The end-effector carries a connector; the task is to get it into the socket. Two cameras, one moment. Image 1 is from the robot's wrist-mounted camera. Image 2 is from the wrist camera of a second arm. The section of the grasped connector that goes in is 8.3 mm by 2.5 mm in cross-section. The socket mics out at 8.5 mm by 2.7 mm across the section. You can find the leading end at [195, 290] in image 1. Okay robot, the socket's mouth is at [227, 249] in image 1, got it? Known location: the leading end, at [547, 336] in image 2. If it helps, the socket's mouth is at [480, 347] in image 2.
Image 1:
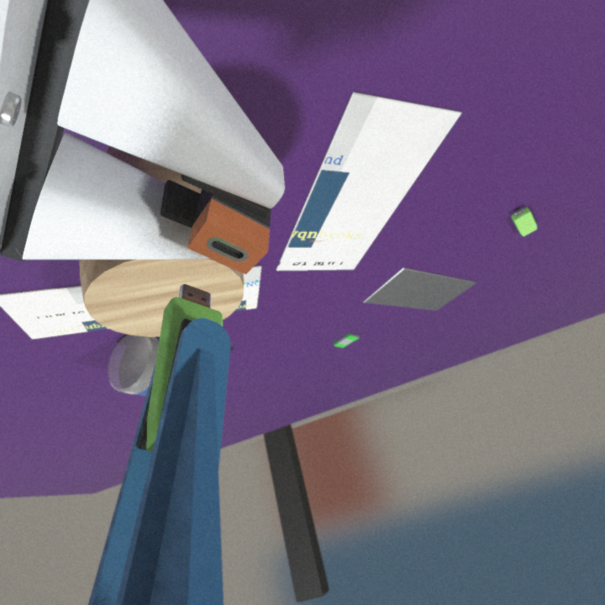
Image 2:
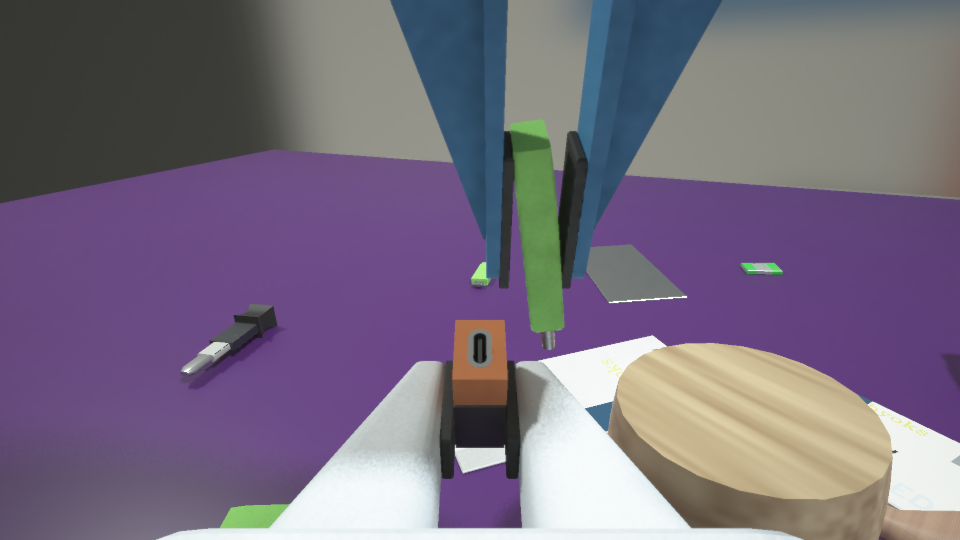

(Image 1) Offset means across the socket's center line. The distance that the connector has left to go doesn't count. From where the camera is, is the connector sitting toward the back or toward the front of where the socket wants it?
back
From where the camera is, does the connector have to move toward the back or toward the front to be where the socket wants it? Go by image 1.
front
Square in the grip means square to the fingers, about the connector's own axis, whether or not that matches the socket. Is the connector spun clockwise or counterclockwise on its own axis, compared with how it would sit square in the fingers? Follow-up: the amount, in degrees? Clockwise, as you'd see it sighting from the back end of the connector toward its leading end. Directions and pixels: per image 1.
0°
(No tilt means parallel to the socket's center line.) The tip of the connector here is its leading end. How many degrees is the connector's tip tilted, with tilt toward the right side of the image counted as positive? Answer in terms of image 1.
-5°
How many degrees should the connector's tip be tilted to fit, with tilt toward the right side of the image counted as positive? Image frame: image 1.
5°
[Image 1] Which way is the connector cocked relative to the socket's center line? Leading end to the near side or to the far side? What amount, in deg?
Far side, 7°
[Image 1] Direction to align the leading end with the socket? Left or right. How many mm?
Right, 5.9 mm
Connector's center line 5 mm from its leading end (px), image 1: [194, 305]
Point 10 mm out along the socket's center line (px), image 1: [222, 280]
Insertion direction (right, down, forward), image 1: [0.00, -0.80, 0.60]
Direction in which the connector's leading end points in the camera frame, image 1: [-0.12, -0.74, 0.67]
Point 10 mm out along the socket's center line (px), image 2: [480, 312]
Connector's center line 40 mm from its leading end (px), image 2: [530, 146]
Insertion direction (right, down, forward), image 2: [0.00, 0.79, 0.62]
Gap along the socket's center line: 5.0 mm
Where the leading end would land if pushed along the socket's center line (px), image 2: [545, 353]
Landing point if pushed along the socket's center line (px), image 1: [198, 276]
